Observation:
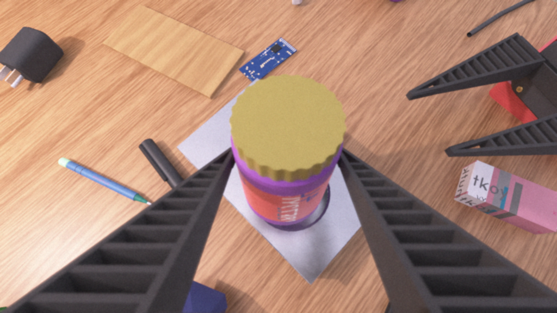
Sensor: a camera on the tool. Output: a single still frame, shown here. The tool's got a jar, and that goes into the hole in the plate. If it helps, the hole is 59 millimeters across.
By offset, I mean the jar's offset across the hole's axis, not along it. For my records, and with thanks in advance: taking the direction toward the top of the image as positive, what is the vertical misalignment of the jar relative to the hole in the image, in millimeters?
-3.6 mm
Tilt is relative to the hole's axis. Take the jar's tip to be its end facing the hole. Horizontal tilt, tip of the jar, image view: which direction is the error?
Left
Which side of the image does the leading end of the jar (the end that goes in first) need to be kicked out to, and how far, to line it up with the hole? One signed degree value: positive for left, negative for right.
-2°
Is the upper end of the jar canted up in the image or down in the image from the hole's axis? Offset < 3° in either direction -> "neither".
up
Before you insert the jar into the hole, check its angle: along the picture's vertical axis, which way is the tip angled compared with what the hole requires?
Down
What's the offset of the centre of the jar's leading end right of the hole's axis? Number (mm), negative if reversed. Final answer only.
-5.9
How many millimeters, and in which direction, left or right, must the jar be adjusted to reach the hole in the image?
5.9 mm, right
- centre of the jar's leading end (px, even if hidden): (283, 187)
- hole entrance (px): (291, 191)
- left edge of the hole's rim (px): (254, 191)
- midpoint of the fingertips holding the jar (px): (285, 150)
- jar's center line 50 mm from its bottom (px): (285, 154)
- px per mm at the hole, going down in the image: 1.2
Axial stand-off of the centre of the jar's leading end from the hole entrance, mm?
Can't tell exactly when looking along the axis: roughly 9 to 34 mm. A look from the side would settle it.
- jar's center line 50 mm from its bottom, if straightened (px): (282, 163)
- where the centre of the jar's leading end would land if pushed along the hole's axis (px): (283, 195)
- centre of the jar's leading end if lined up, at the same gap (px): (291, 182)
